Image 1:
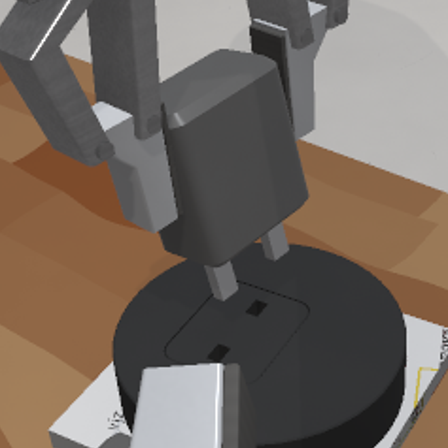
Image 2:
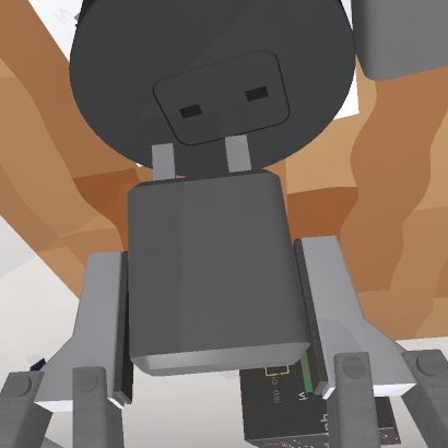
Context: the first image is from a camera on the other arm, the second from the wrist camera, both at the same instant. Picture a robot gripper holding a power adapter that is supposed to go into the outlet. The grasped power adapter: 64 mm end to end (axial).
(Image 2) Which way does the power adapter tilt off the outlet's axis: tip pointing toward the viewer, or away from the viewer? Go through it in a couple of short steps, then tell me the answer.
Tip at (199,142)
50 mm back along its center line: (215,309)
If it were straight, that would be at (204,296)
The difference has a component of 17.4 px away from the viewer
At about 1.72 px/mm, that's 17.4 / 1.72 = 10.1 mm
Its back end leans asin(10.1 / 50) = 12° that way, so its tip points toward the viewer
Answer: toward
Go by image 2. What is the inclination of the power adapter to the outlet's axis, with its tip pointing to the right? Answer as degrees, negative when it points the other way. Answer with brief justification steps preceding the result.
Tip at (199,142)
50 mm back along its center line: (215,309)
If it were straight, that would be at (204,296)
The difference has a component of 9.5 px to the right
At about 4.09 px/mm, that's 9.5 / 4.09 = 2.3 mm
Its back end leans asin(2.3 / 50) = 3° that way, so its tip points to the left
Answer: -3
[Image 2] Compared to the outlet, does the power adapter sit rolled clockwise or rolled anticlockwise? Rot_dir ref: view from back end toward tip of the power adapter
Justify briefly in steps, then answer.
Across its tip, its midline runs from (152,147) to (245,137)
Matched to the outlet, that would run from (155,152) to (244,131)
So it's rolled about 13° clockwise
Answer: clockwise
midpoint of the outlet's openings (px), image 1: (238,330)
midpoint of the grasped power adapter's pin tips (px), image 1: (252,274)
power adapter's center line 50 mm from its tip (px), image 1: (209,126)
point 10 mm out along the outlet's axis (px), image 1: (235,305)
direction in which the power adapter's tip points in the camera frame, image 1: [0.21, 0.84, 0.50]
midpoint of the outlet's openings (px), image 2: (223,102)
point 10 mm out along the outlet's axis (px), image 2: (225,124)
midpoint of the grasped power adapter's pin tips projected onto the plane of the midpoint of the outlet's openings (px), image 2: (197,106)
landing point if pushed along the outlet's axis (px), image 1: (256,315)
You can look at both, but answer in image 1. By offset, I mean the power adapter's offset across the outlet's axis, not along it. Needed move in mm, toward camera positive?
5.9 mm
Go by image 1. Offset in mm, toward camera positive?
-5.9 mm
